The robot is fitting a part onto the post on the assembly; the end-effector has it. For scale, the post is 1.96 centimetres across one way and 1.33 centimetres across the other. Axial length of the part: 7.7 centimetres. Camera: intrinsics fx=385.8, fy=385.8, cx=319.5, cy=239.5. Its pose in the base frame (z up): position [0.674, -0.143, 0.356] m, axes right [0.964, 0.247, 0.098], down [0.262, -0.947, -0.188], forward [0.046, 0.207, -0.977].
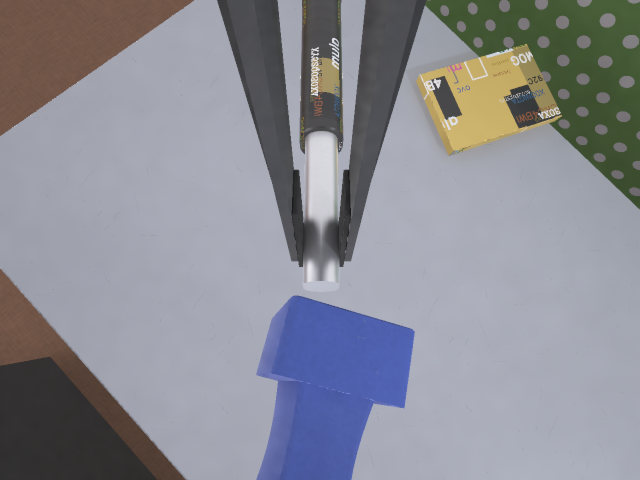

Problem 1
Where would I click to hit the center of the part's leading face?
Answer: [334, 323]
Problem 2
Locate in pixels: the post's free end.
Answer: [321, 286]
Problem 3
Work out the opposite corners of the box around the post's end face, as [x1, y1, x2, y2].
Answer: [302, 281, 339, 291]
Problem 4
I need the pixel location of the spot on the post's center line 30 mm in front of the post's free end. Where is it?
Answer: [321, 373]
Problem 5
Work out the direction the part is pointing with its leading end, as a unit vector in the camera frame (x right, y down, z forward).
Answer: [0.23, -0.90, 0.38]
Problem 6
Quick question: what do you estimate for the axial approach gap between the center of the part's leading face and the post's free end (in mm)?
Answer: 20 mm
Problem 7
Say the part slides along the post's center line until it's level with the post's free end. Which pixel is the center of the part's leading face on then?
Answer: [333, 234]
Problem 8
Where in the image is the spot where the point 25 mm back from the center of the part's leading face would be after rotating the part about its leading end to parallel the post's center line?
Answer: [335, 458]
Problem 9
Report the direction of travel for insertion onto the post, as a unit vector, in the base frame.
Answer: [-0.23, 0.96, -0.13]
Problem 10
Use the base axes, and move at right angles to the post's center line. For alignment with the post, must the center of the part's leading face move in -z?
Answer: yes
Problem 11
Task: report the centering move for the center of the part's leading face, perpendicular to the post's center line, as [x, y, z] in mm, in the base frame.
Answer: [4.9, -6.7, -57.6]
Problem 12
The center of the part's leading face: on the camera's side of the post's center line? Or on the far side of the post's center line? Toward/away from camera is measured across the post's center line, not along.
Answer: camera's side
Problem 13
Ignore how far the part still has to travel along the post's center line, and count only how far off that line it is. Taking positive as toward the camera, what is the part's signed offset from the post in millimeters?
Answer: +58 mm
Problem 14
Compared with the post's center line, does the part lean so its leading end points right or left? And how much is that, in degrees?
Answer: right, 13 degrees
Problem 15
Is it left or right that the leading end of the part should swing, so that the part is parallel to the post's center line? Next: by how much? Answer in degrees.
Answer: left, 13 degrees
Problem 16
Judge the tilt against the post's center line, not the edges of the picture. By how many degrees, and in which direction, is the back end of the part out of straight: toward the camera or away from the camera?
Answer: 5°, toward the camera
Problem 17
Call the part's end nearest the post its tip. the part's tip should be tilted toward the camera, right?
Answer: yes
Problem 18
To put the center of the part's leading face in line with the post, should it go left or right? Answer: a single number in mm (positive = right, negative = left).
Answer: -3
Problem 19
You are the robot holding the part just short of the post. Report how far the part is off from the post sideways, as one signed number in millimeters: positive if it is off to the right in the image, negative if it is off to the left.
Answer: +3 mm
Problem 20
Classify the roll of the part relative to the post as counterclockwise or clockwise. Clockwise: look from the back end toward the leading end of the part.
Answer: clockwise
